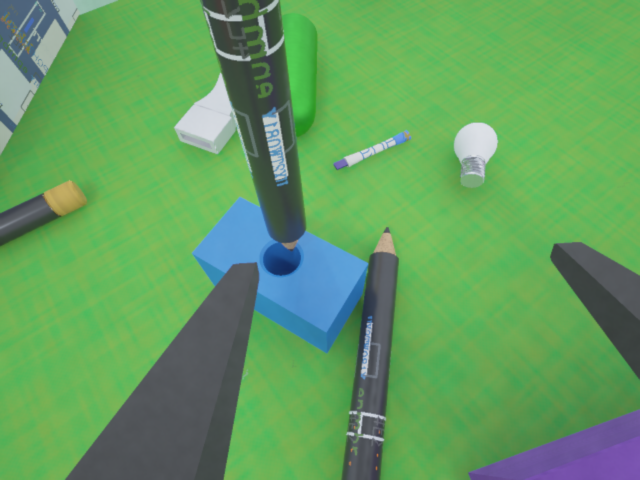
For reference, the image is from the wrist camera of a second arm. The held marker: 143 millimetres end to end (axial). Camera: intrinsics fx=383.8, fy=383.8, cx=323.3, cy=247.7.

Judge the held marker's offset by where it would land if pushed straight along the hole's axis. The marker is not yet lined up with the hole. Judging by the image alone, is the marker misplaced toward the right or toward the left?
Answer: Toward the right

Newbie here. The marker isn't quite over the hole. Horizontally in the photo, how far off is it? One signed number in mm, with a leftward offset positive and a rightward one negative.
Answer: -4 mm

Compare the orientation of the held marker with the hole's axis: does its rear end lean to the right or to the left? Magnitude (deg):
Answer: 0°

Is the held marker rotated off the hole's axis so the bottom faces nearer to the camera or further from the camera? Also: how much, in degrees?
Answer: nearer, 1°

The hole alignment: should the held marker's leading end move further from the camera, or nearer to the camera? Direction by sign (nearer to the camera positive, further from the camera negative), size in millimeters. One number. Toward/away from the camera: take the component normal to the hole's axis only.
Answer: 0
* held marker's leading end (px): [291, 249]
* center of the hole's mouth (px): [281, 256]
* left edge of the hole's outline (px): [262, 261]
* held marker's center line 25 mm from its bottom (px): [284, 213]
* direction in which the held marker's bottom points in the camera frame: [0.03, 0.49, 0.87]
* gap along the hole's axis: 3 mm
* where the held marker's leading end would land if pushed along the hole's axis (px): [292, 253]
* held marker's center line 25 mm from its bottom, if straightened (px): [284, 214]
